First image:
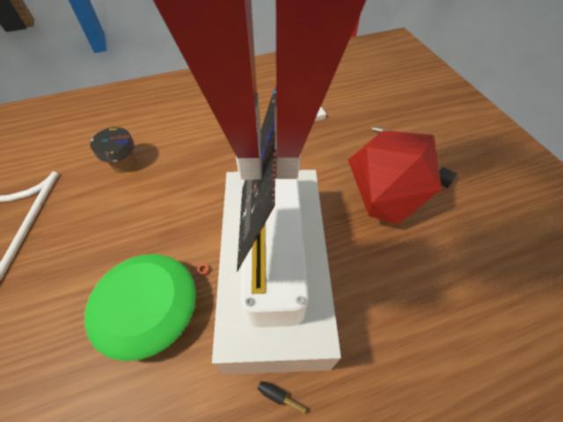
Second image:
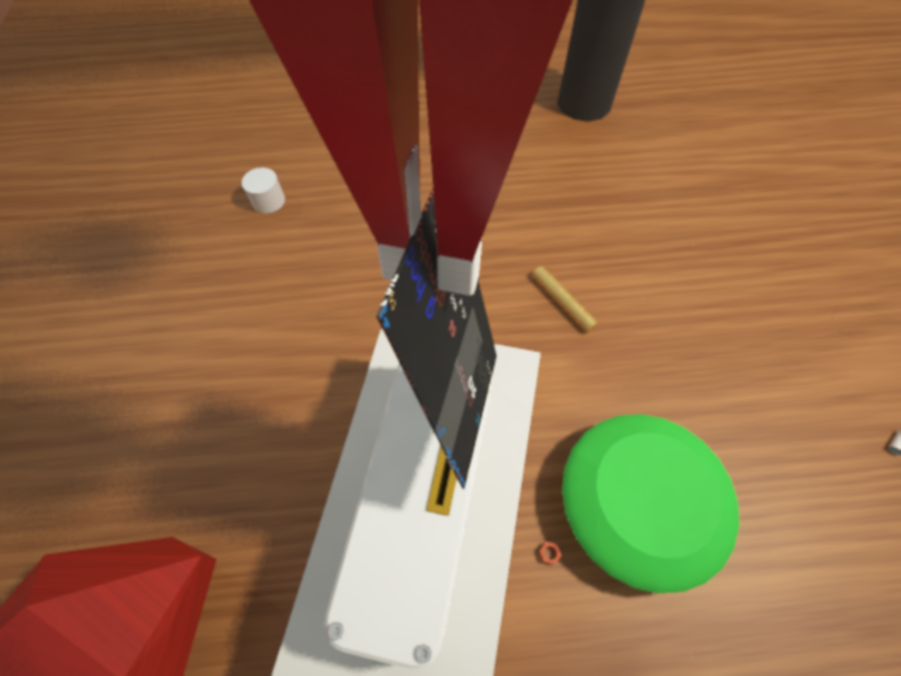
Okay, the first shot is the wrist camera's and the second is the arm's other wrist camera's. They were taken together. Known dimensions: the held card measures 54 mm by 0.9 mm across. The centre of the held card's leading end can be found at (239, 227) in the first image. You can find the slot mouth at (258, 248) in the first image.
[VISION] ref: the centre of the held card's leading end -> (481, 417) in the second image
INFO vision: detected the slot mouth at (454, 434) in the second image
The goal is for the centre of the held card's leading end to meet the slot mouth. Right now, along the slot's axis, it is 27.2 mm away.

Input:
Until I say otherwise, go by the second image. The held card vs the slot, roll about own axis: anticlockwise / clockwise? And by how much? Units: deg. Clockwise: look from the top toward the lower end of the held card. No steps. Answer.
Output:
Clockwise, 1°
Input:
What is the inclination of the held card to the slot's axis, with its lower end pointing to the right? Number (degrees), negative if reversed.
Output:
13
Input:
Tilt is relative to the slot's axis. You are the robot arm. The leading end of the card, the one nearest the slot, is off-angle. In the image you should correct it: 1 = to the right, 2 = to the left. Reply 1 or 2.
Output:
2
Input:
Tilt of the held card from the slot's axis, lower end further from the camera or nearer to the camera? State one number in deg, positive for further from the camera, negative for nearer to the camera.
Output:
-11
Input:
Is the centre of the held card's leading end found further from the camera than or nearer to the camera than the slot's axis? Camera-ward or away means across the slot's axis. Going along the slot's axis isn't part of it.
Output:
Nearer
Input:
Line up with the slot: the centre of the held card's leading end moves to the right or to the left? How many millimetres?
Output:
Left, 9.7 mm
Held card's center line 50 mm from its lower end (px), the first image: (256, 187)
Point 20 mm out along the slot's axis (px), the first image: (256, 233)
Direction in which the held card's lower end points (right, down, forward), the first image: [-0.26, 0.42, 0.87]
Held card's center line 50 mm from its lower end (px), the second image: (450, 327)
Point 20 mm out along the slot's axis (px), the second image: (454, 418)
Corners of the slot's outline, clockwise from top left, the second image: (464, 371), (471, 372), (442, 506), (435, 504)
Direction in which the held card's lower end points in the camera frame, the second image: [0.22, 0.63, 0.75]
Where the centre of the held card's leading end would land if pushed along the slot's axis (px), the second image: (478, 439)
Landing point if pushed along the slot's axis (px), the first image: (244, 248)
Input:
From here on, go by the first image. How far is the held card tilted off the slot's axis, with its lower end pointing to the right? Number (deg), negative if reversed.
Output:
-13
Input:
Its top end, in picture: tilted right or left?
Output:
right
